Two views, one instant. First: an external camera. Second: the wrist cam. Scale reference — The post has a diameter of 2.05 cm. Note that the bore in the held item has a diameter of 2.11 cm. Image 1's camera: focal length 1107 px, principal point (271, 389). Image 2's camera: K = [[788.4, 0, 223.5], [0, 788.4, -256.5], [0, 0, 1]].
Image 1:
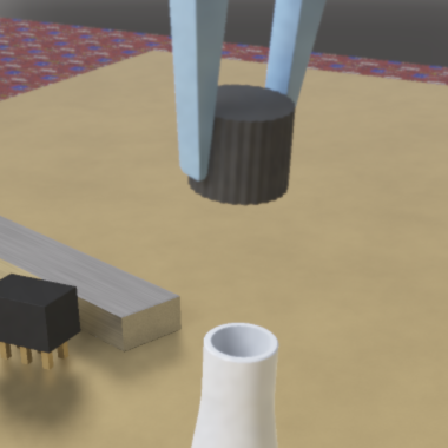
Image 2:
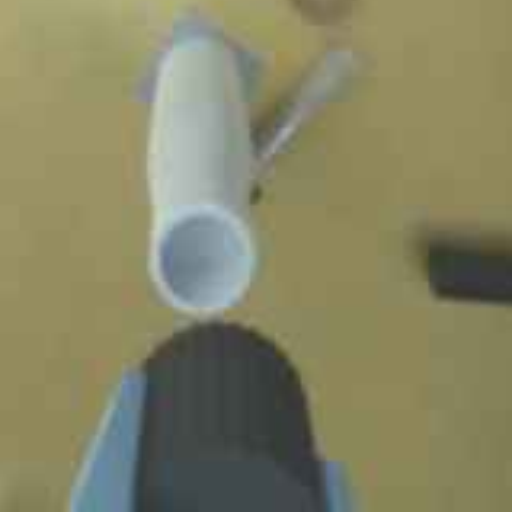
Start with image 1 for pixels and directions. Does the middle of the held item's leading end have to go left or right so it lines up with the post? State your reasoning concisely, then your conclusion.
Leading end at (238, 183), post at (241, 341)
Gap along the axis ≈ 44.7 mm
Pushed straight on, it lands at (230, 336)
Its miss has a component of 11.4 px left
Scale that way ≈ 3.66 px/mm
Offset = 11.4 / 3.66 = 3.1 mm
So: right

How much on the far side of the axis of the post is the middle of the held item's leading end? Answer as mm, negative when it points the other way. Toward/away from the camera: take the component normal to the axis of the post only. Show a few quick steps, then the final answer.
Image 1: leading end at (238, 183), post at (241, 341)
Image 2: leading end at (216, 417), post at (203, 260)
Let g be the gap along the axis, d the offset away from image 1's camera, and s the offset to the right in image 1
s ≈ -3.1 mm
In image 1 it looks 39.5 mm out along the axis: 0.86 g + 0.52 d = 39.5
In image 2 it looks 1.4 mm across the axis (right is positive): 0.96 d + 0.28 s = 1.4
Solving: g = 44.5 mm, d = 2.4 mm
So: 2.4

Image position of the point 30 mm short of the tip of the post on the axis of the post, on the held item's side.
(247, 241)

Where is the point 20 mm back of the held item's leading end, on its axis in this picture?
(242, 107)

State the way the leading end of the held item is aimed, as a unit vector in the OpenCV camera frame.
[-0.07, 0.82, 0.56]

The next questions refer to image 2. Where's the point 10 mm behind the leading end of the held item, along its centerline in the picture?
(218, 480)

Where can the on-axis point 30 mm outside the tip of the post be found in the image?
(205, 370)

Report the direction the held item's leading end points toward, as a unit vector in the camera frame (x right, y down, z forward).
[-0.03, 0.07, 1.00]

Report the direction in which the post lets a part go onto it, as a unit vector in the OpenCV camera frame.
[-0.04, 0.08, 1.00]

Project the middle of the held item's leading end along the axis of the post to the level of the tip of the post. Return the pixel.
(209, 239)

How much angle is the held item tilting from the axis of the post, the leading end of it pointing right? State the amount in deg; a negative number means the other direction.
1
